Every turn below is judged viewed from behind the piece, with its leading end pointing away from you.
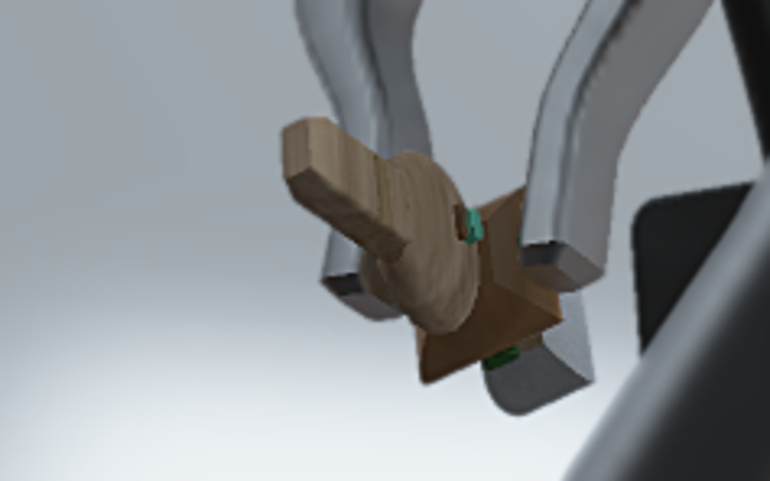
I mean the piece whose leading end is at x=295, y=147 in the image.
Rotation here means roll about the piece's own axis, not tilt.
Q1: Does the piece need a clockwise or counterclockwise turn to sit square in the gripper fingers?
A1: Counterclockwise
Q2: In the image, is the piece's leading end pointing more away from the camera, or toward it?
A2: Toward
